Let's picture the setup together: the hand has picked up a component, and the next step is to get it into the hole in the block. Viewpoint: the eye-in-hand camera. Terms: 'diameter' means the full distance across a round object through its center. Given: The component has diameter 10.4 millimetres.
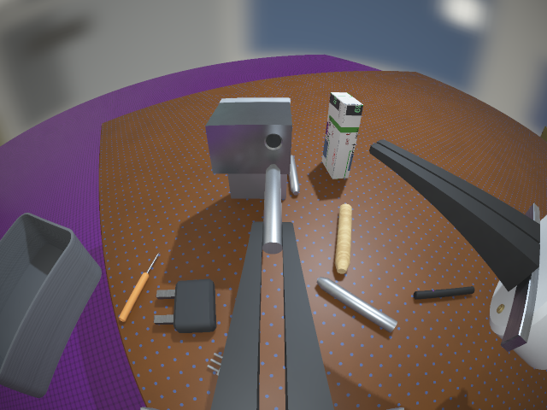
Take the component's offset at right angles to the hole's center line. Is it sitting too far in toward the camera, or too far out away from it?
Too far out away from it
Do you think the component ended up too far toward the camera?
No
